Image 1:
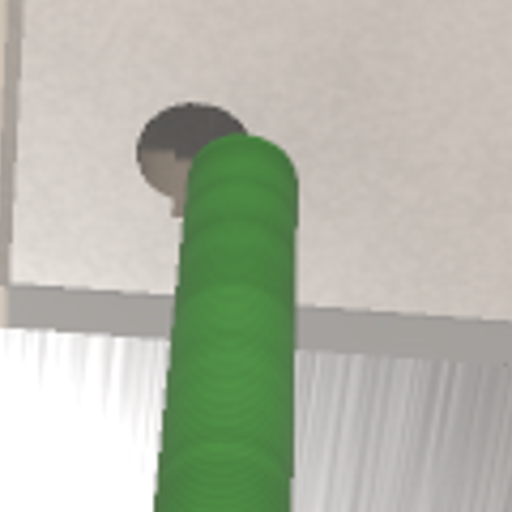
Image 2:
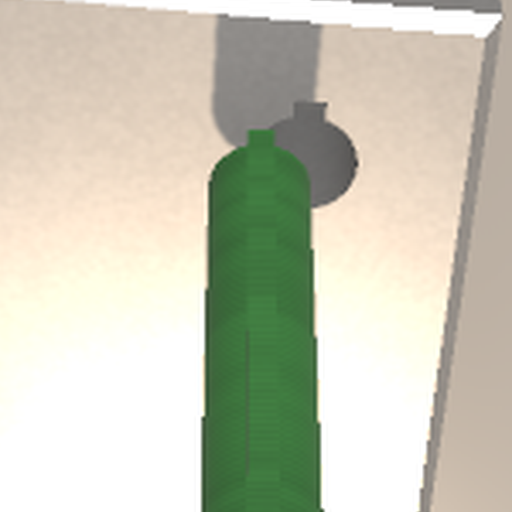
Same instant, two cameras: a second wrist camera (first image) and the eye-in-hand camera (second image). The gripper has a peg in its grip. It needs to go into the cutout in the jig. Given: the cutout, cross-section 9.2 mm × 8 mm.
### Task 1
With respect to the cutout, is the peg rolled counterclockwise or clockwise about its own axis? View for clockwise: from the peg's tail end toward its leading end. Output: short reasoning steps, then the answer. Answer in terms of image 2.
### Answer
Across its leading end, its midline runs from (208, 186) to (310, 187)
Matched to the cutout, that would run from (209, 183) to (310, 190)
So it's rolled about 4° counterclockwise
Answer: counterclockwise
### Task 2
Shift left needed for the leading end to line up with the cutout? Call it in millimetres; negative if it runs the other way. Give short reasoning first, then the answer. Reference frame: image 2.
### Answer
Leading end at (259, 187), cutout at (304, 163)
Gap along the axis ≈ 3.8 mm
Pushed straight in, it lands at (260, 161)
Its miss has a component of 44.0 px left
Scale that way ≈ 13.4 px/mm
Offset = 44.0 / 13.4 = 3.3 mm
Answer: -3.3
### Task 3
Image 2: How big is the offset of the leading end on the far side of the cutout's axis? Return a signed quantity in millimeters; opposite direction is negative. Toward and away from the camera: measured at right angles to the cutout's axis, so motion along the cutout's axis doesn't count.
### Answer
0.0
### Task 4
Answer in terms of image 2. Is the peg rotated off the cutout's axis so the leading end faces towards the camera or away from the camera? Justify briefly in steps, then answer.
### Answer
Leading end at (259, 187)
30 mm back along its center line: (261, 453)
If it were straight, that would be at (250, 426)
The difference has a component of 27.3 px away from the camera
At about 13.1 px/mm, that's 27.3 / 13.1 = 2.1 mm
Its tail end leans asin(2.1 / 30) = 4° that way, so its leading end points towards the camera
Answer: towards
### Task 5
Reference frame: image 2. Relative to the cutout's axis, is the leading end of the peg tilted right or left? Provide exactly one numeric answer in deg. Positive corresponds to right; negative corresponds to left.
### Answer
-1
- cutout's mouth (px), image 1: (194, 153)
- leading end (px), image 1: (242, 184)
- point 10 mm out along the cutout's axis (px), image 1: (191, 232)
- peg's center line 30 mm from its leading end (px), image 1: (227, 427)
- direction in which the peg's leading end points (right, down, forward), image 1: [0.02, -0.44, 0.90]
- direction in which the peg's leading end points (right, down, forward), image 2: [-0.02, -0.56, 0.83]
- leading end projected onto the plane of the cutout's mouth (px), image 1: (242, 155)
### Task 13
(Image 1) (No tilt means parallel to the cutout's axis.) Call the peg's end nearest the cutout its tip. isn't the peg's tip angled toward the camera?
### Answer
no
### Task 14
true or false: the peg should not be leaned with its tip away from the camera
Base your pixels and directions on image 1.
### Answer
true
